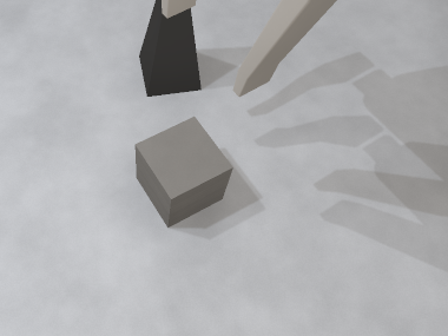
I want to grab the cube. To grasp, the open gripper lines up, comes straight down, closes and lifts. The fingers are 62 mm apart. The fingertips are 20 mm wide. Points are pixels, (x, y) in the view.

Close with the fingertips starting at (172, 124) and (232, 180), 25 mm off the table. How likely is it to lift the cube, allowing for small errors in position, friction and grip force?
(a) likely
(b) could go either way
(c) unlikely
b
